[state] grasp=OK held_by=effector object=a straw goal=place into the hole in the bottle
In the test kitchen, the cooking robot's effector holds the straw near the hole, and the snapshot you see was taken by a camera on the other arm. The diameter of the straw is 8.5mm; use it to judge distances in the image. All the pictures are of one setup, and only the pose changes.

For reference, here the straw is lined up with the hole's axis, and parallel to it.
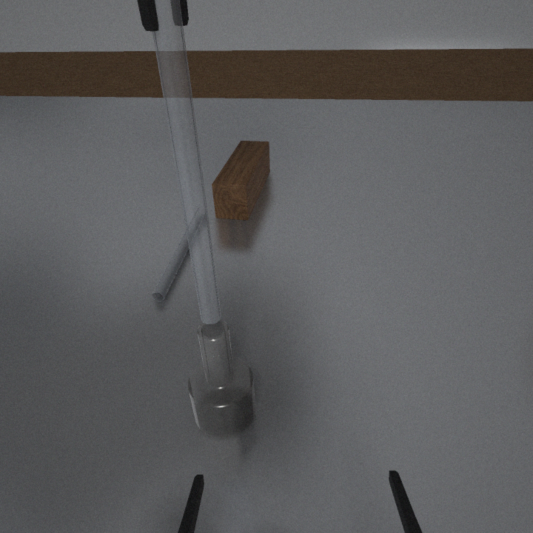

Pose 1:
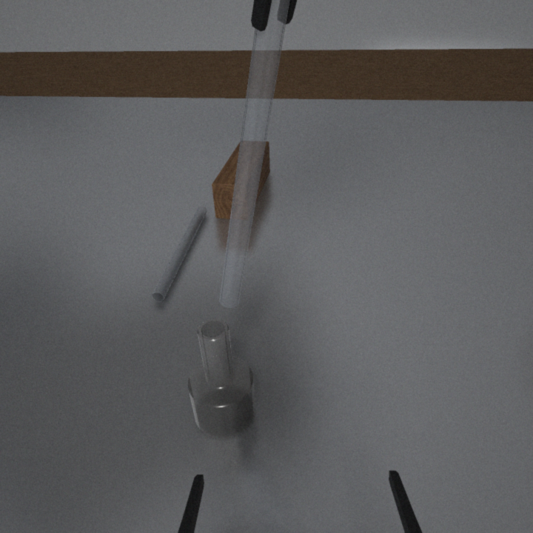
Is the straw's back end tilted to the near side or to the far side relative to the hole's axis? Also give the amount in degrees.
near side, 3°
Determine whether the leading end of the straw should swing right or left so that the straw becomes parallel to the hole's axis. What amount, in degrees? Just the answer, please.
right, 11°
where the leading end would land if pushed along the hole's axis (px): [230, 314]

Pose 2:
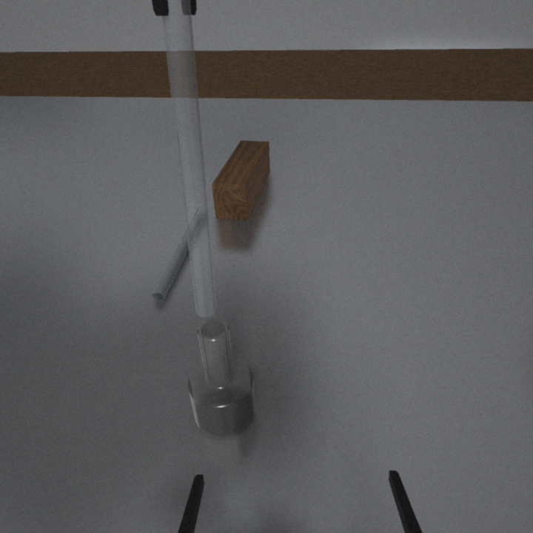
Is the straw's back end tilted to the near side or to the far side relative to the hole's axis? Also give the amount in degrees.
far side, 5°
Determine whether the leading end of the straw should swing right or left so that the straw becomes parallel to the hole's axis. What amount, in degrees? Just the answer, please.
right, 3°
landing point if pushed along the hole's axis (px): [208, 326]

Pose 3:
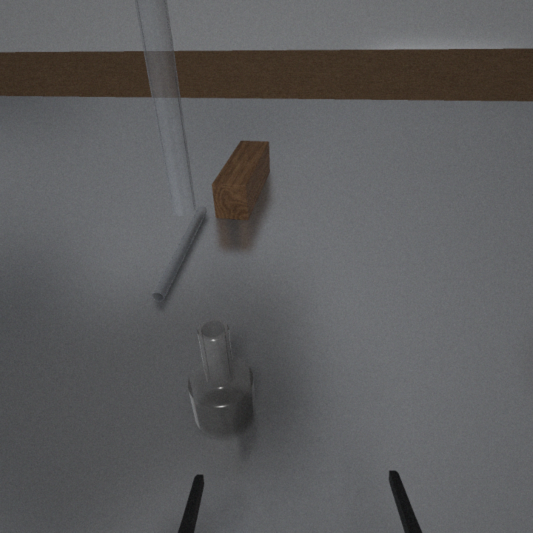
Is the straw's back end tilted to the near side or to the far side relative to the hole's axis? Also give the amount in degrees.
0°
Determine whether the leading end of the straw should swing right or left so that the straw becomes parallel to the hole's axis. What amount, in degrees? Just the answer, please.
0°
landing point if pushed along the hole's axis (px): [203, 325]

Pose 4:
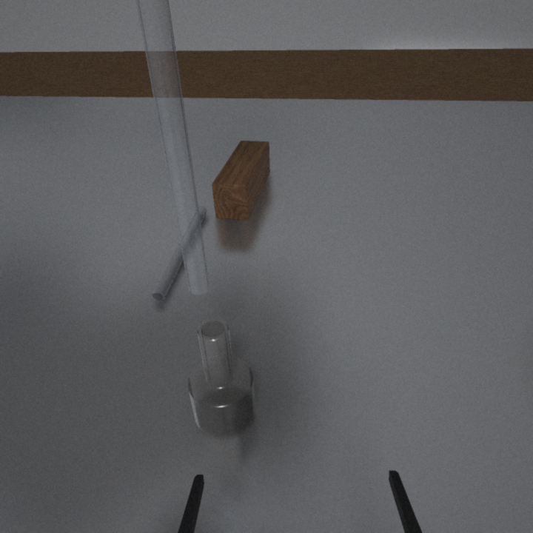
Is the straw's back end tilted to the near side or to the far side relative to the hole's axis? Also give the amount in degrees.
0°
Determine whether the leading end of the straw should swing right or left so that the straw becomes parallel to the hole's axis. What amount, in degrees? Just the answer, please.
0°
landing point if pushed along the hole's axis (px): [205, 328]
